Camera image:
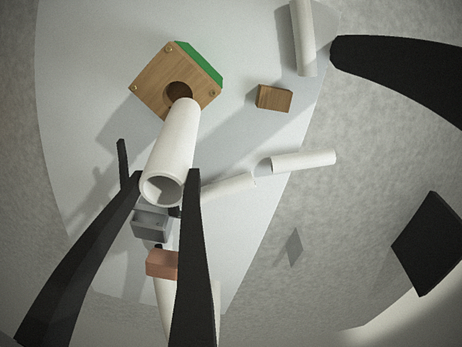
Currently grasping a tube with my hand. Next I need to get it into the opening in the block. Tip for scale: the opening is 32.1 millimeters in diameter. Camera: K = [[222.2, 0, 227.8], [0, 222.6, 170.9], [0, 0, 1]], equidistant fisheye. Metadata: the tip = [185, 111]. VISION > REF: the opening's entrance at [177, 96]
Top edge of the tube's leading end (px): [184, 97]
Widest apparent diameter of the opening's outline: 31 px
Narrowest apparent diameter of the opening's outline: 30 px
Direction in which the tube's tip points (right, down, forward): [-0.04, -0.63, 0.78]
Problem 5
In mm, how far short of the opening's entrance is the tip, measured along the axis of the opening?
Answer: Can't tell exactly at this size: roughly 0 to 6 mm. A closer look would help.
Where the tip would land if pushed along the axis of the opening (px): [186, 110]
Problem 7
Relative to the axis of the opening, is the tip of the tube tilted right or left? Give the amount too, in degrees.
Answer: Left, 1°
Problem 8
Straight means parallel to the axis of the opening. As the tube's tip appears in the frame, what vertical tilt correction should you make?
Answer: Tip tilted down
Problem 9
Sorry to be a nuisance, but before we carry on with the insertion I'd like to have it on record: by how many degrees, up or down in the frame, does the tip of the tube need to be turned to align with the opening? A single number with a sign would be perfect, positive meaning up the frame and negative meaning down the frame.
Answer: -7°
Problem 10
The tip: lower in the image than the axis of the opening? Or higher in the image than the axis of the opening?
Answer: Lower
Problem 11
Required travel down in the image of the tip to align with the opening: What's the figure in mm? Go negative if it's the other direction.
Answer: -16
